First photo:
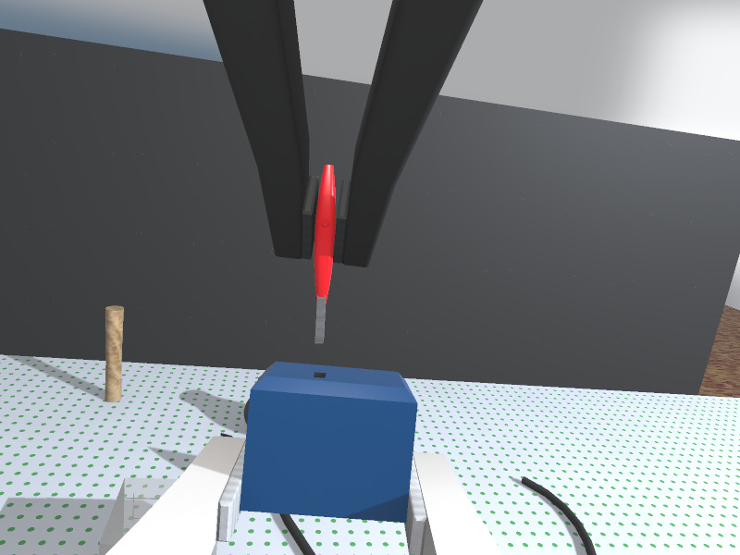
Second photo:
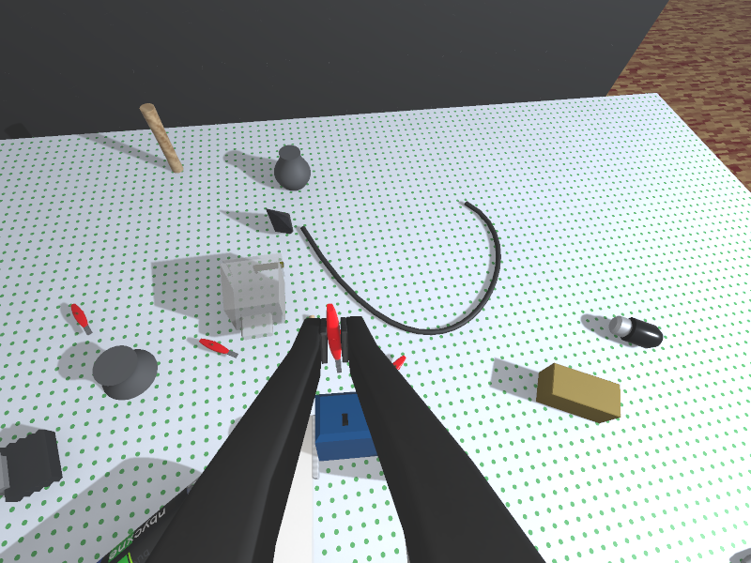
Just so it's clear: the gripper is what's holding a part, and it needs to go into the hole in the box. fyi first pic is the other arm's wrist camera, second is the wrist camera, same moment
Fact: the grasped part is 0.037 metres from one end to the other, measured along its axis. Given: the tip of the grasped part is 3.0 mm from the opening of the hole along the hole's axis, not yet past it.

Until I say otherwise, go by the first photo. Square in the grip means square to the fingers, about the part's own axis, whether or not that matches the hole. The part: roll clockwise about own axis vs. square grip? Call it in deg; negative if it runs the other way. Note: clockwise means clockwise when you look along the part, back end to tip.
0
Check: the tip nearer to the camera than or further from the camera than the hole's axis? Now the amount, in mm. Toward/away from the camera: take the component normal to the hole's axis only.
Further, 18 mm
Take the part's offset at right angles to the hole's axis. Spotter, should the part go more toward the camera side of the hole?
Yes
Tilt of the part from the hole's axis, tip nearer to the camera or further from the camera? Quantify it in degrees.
0°
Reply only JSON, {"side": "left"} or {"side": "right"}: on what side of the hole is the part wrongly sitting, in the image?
{"side": "left"}
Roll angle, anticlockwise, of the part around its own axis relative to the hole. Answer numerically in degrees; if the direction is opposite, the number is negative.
0
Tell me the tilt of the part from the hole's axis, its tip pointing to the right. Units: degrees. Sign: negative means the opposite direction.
2
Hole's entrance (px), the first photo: (319, 375)
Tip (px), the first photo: (319, 342)
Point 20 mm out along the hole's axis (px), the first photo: (330, 259)
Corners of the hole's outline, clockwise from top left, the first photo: (314, 371), (326, 372), (325, 378), (312, 377)
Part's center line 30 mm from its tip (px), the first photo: (327, 197)
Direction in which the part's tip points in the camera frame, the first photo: [-0.05, 1.00, 0.01]
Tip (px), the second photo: (339, 368)
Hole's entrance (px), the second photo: (345, 419)
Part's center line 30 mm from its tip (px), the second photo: (331, 320)
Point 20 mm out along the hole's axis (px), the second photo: (343, 393)
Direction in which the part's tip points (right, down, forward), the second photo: [0.01, 0.68, 0.73]
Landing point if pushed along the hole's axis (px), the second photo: (339, 372)
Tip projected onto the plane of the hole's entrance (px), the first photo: (318, 356)
